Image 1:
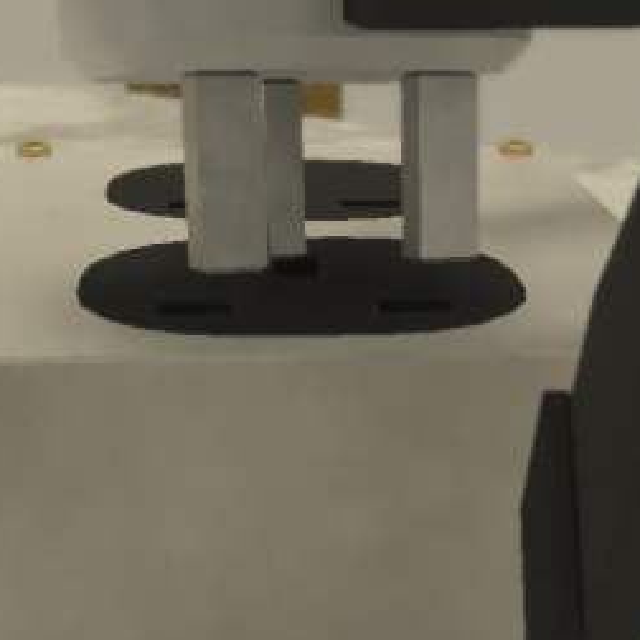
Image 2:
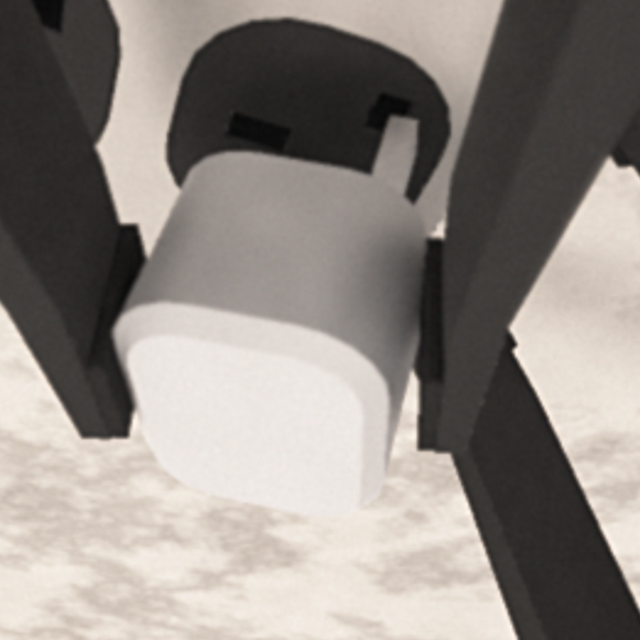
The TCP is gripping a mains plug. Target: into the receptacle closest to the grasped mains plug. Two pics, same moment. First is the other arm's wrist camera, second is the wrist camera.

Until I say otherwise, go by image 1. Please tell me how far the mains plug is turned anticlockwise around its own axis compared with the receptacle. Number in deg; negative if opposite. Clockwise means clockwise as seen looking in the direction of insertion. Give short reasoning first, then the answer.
Across its tip, its midline runs from (165, 267) to (426, 255)
Matched to the receptacle, that would run from (159, 265) to (440, 257)
So it's rolled about 19° anticlockwise
Answer: 19
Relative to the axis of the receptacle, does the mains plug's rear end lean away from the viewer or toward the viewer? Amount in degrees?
10° away
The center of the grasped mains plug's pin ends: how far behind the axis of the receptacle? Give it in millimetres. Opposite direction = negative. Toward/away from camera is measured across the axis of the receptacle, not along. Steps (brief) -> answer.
Image 1: tip at (300, 261), receptacle at (301, 281)
Image 2: tip at (340, 177), receptacle at (305, 147)
Let g be the gap along the axis, d the offset away from image 1's camera, and s the offset to the right in image 1
s ≈ -0.1 mm
In image 1 it looks 2.0 mm out along the axis: 0.97 g + 0.25 d = 2.0
In image 2 it looks 5.9 mm across the axis (right is positive): -0.97 d + 0.25 s = 5.9
Solving: g = 3.6 mm, d = -6.1 mm
Answer: -6.1
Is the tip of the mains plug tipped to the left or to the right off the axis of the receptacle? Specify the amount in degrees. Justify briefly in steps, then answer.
Tip at (300, 261)
20 mm back along its center line: (294, 52)
If it were straight, that would be at (299, 53)
The difference has a component of 5.4 px to the left
At about 10.37 px/mm, that's 5.4 / 10.37 = 0.5 mm
Its rear end leans asin(0.5 / 20) = 1° that way, so its tip points to the right
Answer: 1° right
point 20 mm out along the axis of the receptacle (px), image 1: (300, 83)
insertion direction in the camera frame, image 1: [-0.01, 0.91, 0.42]
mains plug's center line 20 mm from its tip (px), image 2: (307, 271)
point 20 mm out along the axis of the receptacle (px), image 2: (293, 246)
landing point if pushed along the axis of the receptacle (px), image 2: (342, 160)
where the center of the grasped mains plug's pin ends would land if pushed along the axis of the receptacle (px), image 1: (300, 296)
